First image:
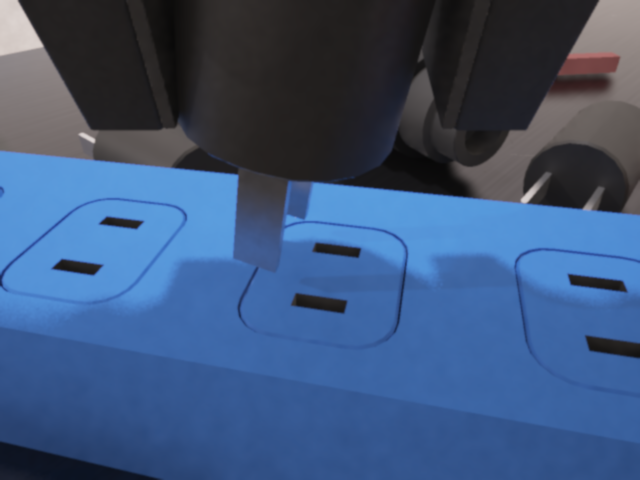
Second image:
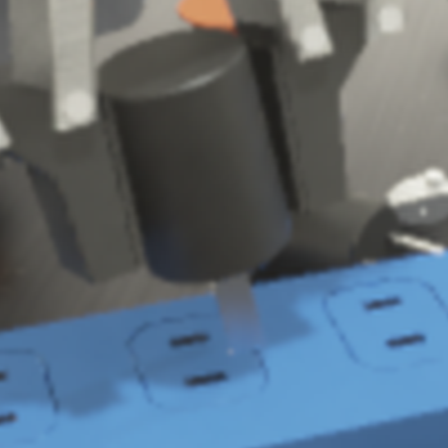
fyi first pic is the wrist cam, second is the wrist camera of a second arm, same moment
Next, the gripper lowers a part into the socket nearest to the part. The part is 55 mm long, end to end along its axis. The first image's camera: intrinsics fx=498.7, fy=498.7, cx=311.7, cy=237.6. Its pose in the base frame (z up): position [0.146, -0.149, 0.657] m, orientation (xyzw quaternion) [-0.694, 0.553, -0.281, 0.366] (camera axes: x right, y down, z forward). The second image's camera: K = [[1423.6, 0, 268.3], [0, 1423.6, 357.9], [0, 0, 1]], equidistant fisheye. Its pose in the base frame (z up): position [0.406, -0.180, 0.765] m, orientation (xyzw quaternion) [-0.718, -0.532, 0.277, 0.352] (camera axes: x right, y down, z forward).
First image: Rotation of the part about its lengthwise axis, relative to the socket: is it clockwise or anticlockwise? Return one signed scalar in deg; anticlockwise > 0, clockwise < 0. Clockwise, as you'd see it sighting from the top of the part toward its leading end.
-4

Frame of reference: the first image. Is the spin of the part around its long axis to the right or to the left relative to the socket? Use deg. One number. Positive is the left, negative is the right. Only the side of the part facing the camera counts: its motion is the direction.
4

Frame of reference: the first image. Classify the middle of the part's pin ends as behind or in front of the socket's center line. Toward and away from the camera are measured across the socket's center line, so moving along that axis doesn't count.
behind

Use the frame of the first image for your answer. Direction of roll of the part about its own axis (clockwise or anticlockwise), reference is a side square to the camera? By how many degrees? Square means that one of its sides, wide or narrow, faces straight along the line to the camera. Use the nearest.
16° clockwise

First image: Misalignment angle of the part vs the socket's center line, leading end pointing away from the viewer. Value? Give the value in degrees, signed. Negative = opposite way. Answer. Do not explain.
7

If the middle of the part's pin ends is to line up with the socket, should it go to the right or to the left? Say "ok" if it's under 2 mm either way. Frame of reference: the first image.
right

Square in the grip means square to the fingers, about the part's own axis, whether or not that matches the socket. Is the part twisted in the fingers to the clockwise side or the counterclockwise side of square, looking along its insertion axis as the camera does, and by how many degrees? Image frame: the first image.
the clockwise side, 18 degrees
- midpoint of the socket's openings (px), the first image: (328, 274)
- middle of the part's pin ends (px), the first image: (272, 237)
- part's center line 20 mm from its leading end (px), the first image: (288, 115)
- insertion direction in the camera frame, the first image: [0.02, 0.82, 0.57]
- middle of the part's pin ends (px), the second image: (243, 331)
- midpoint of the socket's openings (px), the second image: (197, 359)
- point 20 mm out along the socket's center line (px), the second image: (191, 267)
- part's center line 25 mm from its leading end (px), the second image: (209, 214)
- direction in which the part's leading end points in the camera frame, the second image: [0.22, 0.79, 0.57]
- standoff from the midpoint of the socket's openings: 5.0 mm
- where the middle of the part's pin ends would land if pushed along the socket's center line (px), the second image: (244, 353)
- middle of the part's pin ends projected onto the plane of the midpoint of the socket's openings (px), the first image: (274, 263)

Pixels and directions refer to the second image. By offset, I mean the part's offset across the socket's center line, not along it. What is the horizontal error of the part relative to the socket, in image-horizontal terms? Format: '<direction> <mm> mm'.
right 8.7 mm

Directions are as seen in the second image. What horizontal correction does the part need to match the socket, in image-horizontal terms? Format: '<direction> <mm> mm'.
left 8.7 mm

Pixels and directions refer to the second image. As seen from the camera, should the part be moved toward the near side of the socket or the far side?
near
